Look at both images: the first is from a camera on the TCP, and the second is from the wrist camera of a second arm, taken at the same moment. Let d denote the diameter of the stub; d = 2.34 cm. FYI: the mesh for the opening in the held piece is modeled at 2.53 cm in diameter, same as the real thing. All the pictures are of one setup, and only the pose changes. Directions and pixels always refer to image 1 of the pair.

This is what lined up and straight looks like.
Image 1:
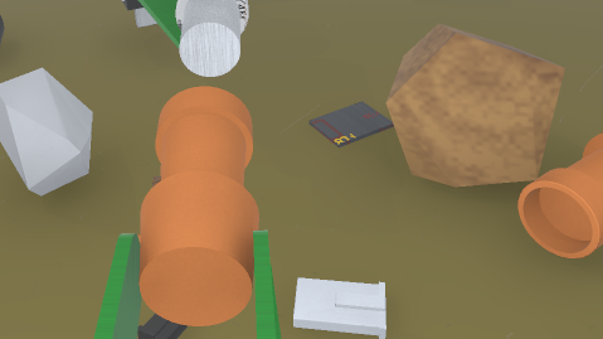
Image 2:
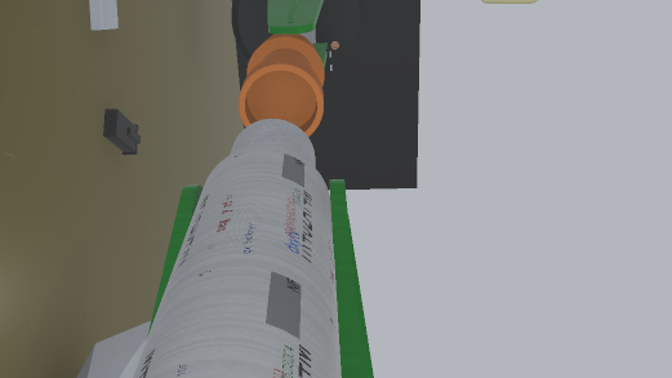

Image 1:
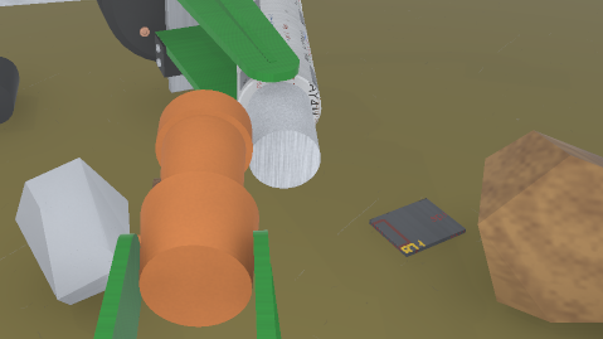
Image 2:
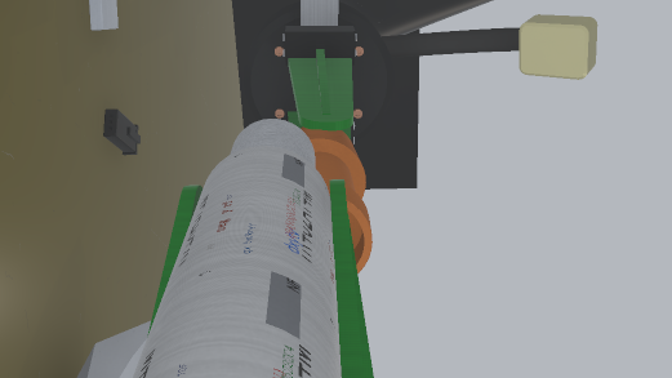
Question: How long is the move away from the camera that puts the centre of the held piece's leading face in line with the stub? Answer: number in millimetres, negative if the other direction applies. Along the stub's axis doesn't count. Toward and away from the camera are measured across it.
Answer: 13

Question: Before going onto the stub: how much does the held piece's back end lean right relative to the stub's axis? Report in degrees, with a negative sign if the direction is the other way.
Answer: 0
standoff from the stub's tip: 0 mm
